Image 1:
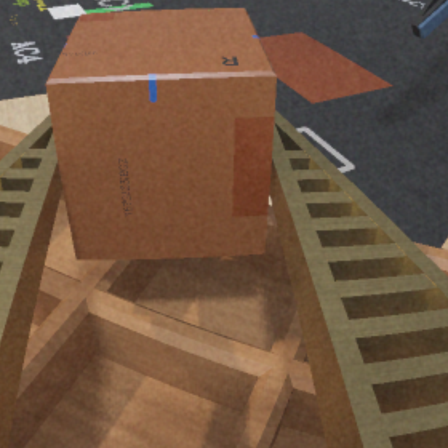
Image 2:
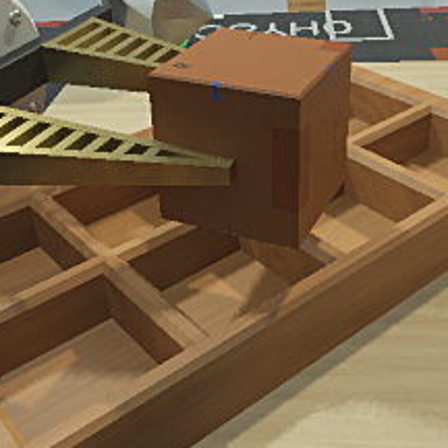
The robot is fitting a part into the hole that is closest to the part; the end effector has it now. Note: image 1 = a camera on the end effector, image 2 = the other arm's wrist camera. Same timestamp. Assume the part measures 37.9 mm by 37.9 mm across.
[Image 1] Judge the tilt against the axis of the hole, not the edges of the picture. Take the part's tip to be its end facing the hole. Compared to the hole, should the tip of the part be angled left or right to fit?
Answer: Left.
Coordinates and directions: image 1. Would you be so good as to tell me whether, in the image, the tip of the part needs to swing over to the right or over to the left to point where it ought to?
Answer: It needs to swing 2° over to the left.
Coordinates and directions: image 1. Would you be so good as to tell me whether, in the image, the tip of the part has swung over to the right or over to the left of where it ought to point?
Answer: It has swung 2° over to the right.
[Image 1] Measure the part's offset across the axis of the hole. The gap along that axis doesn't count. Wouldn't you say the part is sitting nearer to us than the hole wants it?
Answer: No
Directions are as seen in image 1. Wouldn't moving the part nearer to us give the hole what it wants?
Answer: Yes
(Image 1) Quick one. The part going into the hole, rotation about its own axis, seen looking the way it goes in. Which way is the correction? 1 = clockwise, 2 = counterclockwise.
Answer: 1
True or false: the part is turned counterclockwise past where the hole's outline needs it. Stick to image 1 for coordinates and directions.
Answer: True
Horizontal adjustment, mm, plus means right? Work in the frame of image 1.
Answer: 12.0 mm
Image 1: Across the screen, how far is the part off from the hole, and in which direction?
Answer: 12.0 mm to the left
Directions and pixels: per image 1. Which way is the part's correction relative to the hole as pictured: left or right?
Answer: Right
